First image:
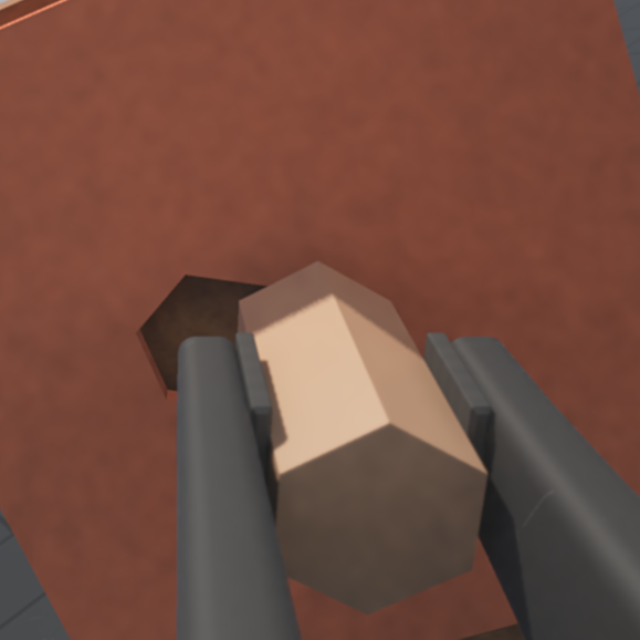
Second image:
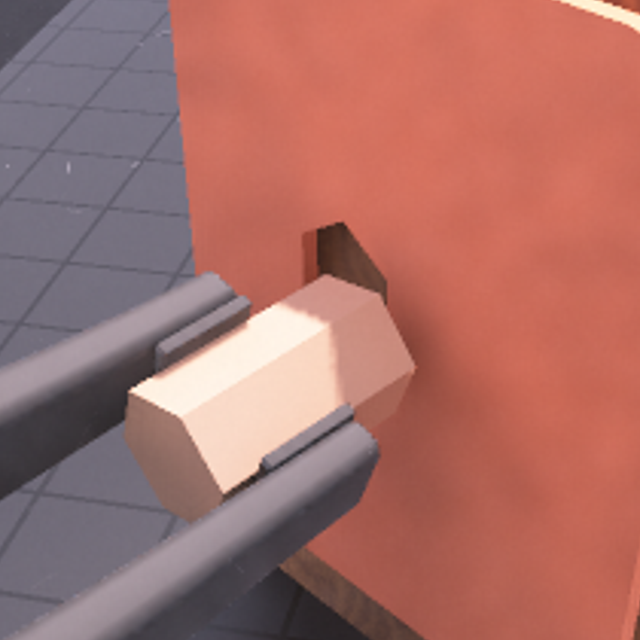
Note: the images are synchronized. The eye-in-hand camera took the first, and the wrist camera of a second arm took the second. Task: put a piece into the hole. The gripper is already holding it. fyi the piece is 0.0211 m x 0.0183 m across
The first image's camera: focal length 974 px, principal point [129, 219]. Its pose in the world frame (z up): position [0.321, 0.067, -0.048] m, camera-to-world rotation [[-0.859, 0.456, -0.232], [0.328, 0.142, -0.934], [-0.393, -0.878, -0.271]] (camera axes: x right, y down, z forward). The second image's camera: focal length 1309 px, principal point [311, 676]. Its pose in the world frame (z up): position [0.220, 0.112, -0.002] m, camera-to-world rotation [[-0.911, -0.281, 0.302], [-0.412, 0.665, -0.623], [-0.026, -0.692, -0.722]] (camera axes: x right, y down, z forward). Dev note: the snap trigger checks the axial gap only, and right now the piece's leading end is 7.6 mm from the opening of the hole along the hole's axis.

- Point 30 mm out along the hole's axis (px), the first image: [217, 474]
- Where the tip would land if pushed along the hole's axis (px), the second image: [401, 324]
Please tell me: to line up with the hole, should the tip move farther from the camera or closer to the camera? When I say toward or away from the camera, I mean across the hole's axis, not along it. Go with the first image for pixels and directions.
Farther
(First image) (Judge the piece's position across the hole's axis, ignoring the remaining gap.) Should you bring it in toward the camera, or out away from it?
Out away from it
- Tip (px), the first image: [311, 339]
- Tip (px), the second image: [361, 344]
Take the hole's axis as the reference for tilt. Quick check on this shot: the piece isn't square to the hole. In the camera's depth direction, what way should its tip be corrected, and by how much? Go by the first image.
Away from the camera, 3°
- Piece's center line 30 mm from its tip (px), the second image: [196, 449]
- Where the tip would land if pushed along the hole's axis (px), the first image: [306, 313]
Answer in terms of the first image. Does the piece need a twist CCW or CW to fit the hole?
It needs a 23° twist CCW.
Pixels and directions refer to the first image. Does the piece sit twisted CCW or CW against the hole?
It sits twisted 23° CW.
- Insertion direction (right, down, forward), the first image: [0.08, -0.33, 0.94]
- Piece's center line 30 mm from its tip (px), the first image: [367, 494]
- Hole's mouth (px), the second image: [343, 290]
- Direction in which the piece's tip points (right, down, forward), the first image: [0.00, -0.37, 0.93]
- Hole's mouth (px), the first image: [216, 344]
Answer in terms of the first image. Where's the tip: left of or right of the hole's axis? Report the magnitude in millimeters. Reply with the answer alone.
Right, 12 mm
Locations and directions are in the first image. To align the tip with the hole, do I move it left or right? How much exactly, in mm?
Left, 12 mm
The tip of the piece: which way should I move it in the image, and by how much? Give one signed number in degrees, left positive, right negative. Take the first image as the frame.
-4°
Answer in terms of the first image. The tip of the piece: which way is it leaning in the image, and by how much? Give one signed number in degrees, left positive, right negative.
4°
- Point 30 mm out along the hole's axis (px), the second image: [177, 367]
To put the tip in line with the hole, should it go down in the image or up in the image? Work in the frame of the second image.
Up
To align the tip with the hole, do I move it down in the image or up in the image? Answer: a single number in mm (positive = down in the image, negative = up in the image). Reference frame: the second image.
-8
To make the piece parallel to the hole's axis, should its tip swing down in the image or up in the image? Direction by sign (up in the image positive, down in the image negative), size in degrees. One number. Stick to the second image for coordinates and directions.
-5
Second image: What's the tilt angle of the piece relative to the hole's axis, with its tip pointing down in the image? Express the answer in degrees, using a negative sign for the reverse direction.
-5
